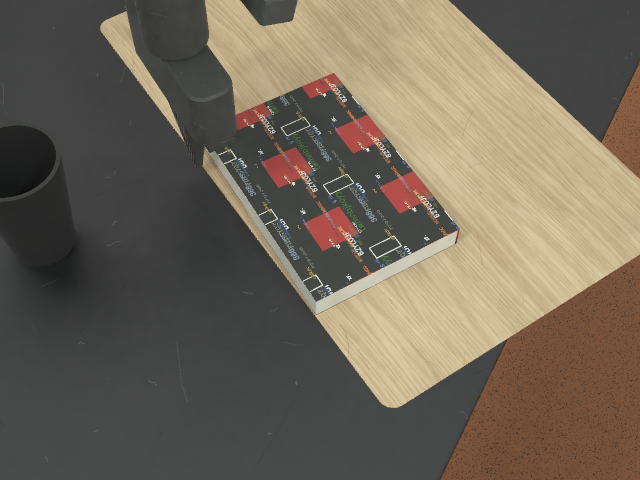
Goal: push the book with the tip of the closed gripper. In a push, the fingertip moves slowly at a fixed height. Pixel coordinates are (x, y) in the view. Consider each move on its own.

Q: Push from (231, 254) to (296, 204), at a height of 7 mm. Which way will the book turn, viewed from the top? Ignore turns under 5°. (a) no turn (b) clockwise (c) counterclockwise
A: a

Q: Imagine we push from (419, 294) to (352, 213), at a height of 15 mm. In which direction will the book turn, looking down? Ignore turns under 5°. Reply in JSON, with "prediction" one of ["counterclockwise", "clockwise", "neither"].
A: {"prediction": "neither"}

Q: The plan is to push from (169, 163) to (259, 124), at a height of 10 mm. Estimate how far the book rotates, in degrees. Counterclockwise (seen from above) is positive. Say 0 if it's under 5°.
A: -20
